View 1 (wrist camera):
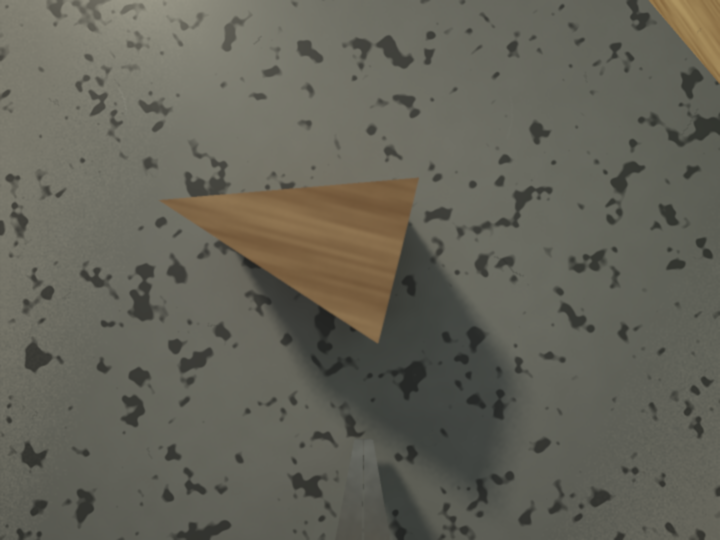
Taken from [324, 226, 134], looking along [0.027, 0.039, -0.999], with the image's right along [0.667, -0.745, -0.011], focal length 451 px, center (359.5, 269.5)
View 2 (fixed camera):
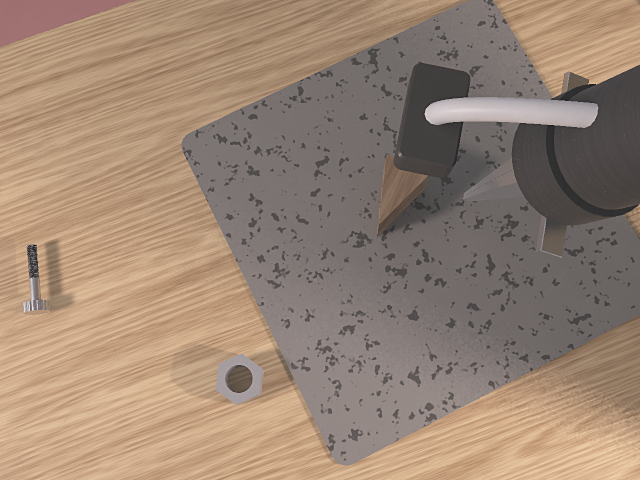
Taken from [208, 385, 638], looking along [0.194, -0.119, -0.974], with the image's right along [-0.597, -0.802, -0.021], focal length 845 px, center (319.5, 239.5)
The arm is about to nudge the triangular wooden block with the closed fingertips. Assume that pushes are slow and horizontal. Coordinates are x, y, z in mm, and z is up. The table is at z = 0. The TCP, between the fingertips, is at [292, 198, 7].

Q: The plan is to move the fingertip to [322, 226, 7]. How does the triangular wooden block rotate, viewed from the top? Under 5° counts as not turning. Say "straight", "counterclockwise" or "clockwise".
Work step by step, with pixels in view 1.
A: The push goes from [363, 444] to [359, 298].
In view 1, it goes mostly up.
The center of mass is at [326, 248]. Projected to the push's height, it's at [330, 253].
The push's line passes right of the center of mass.
Pushing up, right of the center of mass, turns it counterclockwise.
Answer: counterclockwise
